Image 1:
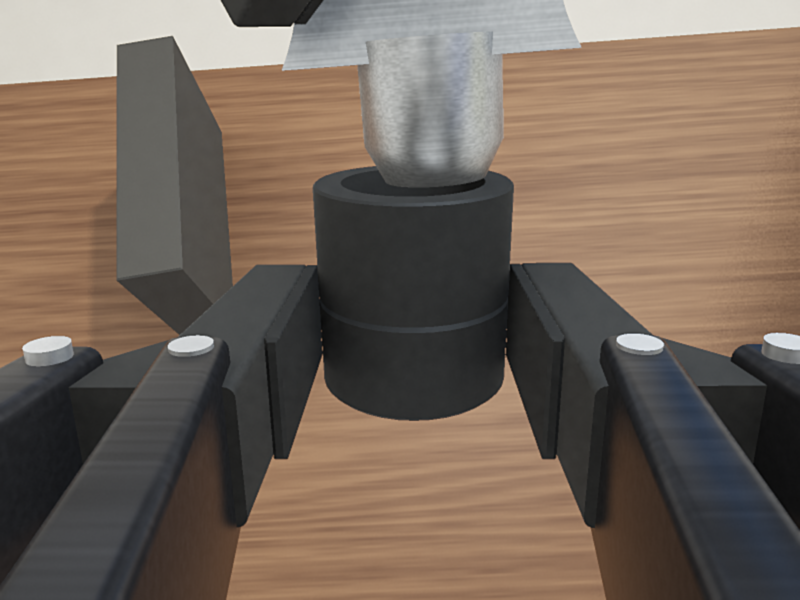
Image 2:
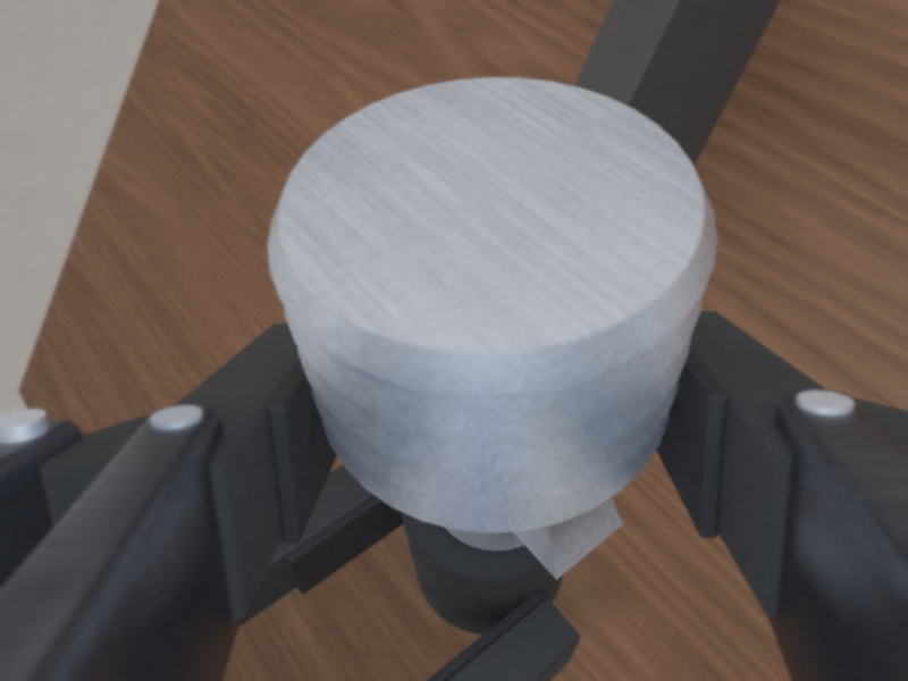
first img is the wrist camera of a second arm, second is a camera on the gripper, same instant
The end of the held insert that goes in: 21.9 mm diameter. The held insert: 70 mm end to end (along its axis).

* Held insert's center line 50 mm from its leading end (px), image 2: (491, 317)
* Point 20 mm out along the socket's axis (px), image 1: (412, 49)
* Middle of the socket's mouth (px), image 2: (488, 488)
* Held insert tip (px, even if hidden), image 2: (496, 506)
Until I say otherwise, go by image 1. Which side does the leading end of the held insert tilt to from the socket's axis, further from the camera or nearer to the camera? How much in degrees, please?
Nearer, 2 degrees
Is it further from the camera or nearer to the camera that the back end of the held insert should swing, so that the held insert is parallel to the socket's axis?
Nearer
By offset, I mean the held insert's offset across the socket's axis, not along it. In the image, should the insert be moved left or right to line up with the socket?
Left
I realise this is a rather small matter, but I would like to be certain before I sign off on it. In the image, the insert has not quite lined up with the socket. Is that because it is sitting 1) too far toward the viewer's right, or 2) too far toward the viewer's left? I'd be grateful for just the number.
1
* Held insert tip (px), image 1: (435, 177)
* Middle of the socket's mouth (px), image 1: (412, 180)
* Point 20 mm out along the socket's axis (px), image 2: (488, 434)
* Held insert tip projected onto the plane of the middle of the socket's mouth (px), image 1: (435, 182)
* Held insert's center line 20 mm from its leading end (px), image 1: (428, 44)
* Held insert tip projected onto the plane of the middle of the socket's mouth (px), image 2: (496, 507)
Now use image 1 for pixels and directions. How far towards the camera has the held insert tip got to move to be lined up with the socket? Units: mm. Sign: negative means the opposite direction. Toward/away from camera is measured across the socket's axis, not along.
-1.2
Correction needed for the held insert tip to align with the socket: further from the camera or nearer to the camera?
Further
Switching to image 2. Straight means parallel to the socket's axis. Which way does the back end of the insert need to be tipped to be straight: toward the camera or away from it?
The back end needs to be tipped toward the camera.
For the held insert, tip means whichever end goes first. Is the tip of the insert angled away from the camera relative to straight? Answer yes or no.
no
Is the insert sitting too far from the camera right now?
No
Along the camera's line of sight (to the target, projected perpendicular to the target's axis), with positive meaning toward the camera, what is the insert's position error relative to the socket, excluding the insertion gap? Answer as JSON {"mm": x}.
{"mm": 3.6}
